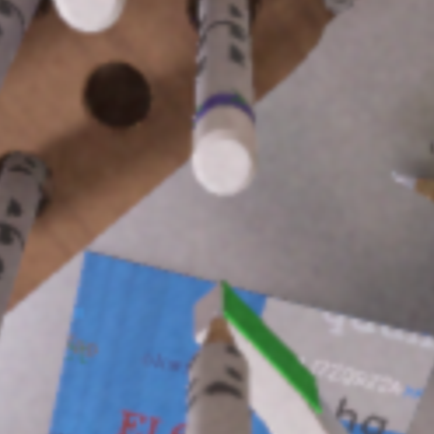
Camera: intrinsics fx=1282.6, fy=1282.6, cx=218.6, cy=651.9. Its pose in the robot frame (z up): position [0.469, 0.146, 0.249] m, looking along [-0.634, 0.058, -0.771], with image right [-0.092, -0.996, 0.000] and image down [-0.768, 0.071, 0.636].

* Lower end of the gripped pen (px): [219, 309]
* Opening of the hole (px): [117, 97]
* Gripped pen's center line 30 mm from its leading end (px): [219, 411]
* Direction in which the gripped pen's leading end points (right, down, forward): [0.00, -0.64, 0.77]
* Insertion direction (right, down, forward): [0.00, -0.64, 0.77]
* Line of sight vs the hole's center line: 17°
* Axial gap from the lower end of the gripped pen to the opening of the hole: 69.7 mm
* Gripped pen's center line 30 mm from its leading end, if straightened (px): [219, 411]
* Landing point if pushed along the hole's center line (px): [219, 149]
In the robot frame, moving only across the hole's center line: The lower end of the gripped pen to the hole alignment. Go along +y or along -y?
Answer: +y
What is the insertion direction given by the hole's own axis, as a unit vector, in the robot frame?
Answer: [0.00, 0.00, -1.00]
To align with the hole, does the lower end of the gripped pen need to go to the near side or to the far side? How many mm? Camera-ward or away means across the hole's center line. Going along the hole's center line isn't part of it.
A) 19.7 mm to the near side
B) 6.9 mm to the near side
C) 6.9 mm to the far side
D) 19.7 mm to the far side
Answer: B
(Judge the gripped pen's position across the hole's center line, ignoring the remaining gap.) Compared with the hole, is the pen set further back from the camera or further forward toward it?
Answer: Further back
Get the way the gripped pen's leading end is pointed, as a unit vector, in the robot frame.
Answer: [0.00, 0.00, -1.00]
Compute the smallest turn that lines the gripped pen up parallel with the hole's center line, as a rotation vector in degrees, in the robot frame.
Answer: [0, 0, 0]
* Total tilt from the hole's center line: 0°
